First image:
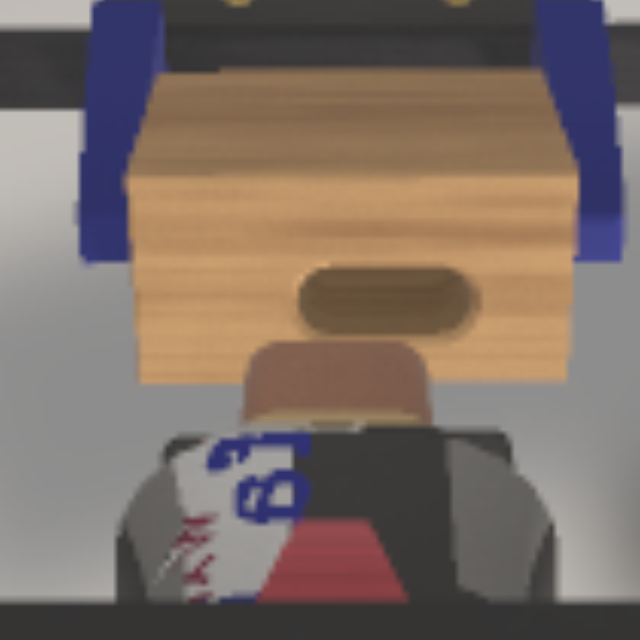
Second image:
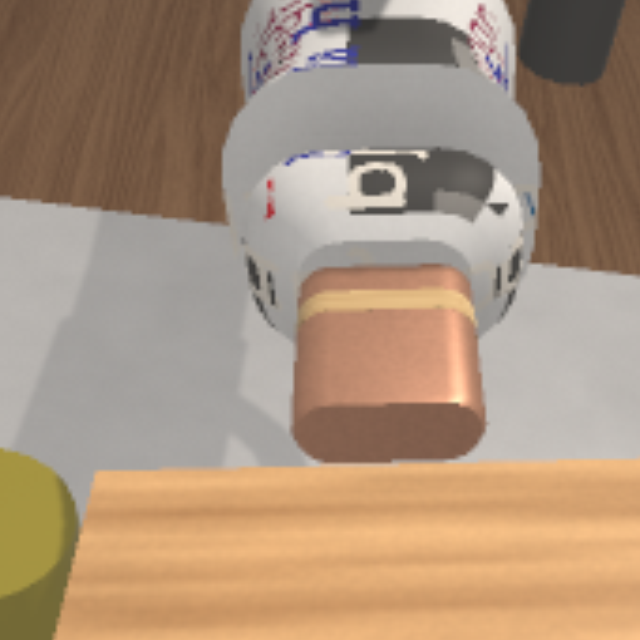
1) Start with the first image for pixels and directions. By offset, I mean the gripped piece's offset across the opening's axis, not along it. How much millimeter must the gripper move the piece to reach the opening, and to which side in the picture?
6 mm to the right
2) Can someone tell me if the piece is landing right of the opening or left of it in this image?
It's landing left of it.
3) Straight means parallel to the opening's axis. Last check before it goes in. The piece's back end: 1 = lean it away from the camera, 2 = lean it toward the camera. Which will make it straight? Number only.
2
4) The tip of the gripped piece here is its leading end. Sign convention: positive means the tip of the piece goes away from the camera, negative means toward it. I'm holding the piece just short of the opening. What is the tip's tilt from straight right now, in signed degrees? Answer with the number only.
-3
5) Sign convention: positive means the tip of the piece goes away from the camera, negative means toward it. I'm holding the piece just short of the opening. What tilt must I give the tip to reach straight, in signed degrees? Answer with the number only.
3
